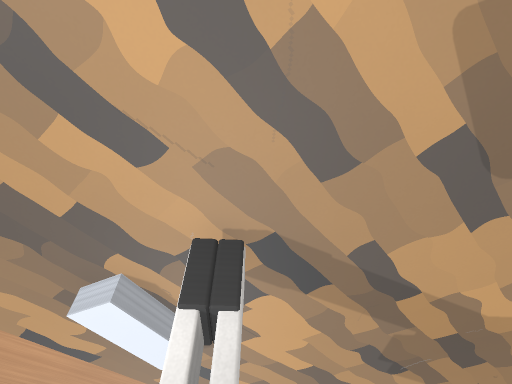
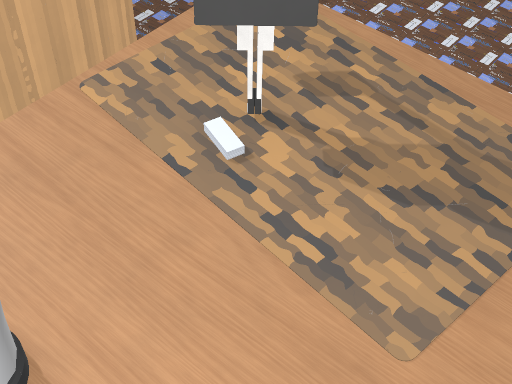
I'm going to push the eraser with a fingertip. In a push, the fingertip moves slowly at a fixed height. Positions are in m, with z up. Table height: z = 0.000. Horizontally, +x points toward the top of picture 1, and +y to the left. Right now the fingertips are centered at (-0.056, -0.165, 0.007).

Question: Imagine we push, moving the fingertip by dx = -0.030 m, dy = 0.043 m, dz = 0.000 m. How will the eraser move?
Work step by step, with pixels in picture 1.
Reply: The push goes from (219, 260) to (109, 307).
In picture 1, it goes mostly left.
The center of mass is at (143, 326). Projected to the push's height, it's at (142, 330).
The push's line passes above the center of mass.
Pushing left, above the center of mass, turns it counterclockwise.
Answer: It slides, and turns counterclockwise by about 35° (seen from above).

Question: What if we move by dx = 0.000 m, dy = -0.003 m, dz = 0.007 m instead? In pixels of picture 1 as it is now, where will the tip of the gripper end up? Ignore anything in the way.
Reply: (225, 280)
